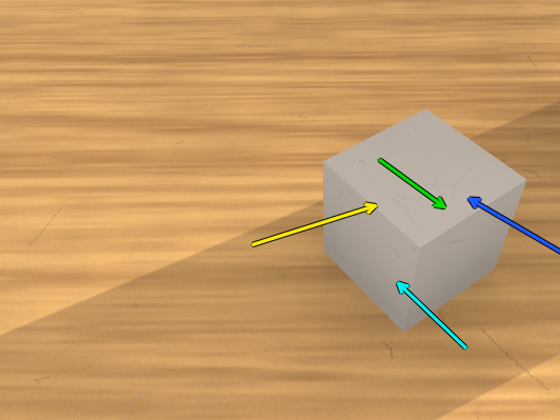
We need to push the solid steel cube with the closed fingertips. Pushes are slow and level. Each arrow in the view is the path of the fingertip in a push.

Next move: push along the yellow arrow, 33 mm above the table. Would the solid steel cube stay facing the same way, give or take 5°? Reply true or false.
true
